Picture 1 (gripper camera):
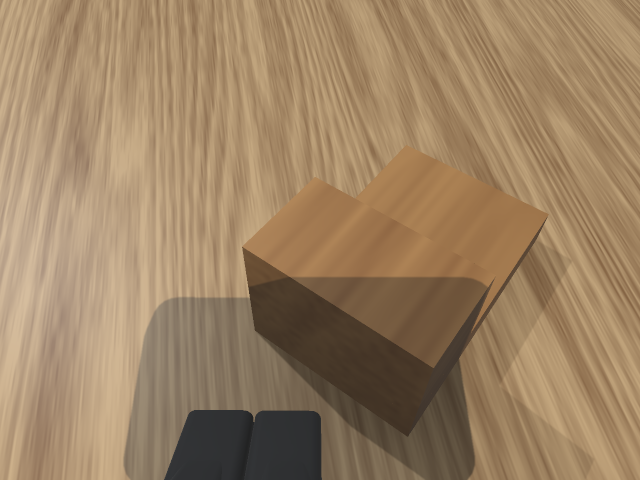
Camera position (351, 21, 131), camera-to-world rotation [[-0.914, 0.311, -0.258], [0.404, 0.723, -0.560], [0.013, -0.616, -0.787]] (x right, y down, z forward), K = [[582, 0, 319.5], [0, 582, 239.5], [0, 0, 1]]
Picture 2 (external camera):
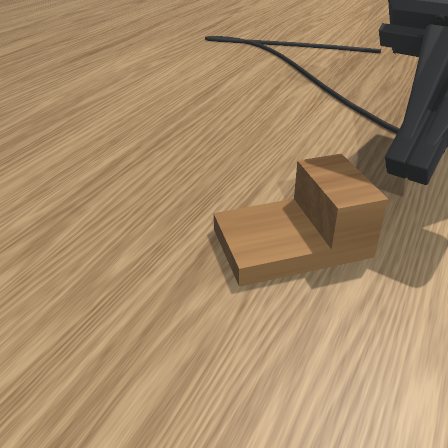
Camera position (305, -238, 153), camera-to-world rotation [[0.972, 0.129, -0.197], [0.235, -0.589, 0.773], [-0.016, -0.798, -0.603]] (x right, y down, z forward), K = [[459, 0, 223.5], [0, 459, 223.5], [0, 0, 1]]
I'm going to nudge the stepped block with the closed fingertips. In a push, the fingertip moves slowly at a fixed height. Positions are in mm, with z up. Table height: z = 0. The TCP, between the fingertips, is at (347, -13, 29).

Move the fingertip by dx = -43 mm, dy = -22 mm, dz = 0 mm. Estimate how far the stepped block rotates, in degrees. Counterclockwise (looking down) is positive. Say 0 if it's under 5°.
25
